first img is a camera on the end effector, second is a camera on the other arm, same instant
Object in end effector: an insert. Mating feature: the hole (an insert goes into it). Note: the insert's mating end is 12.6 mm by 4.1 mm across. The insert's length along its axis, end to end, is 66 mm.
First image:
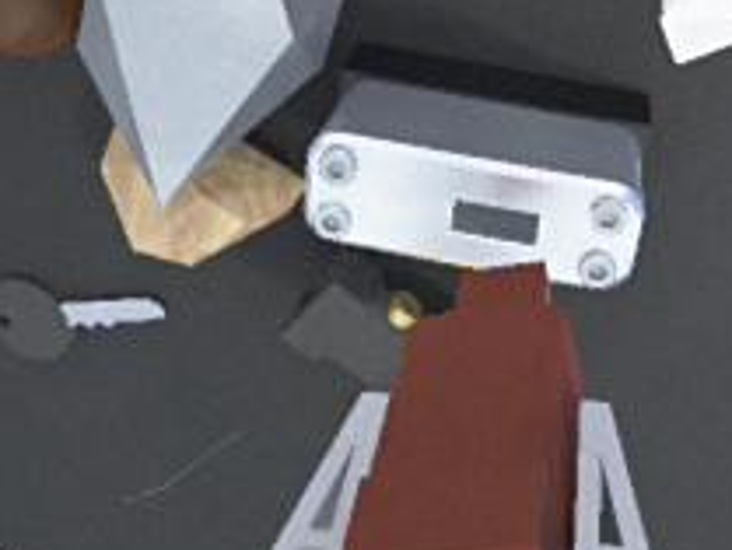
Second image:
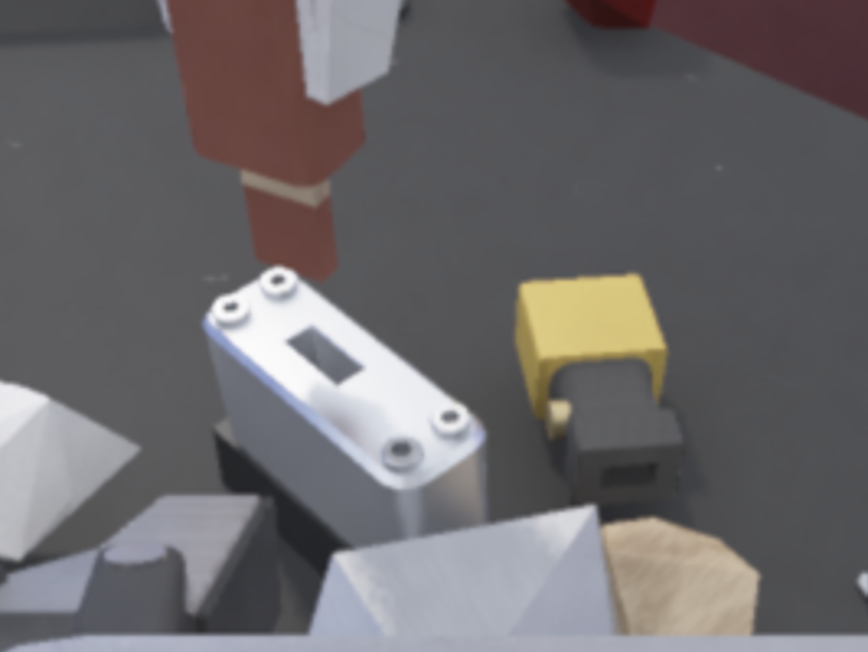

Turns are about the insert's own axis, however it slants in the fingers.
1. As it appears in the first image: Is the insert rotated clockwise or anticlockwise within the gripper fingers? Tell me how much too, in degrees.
anticlockwise, 11 degrees
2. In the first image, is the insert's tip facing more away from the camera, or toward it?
away
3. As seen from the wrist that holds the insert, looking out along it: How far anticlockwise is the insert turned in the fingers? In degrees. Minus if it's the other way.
11
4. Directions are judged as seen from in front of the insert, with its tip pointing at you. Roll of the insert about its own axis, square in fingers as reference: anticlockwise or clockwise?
clockwise
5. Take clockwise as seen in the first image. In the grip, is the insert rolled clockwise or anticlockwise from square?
anticlockwise
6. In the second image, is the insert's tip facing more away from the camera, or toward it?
away
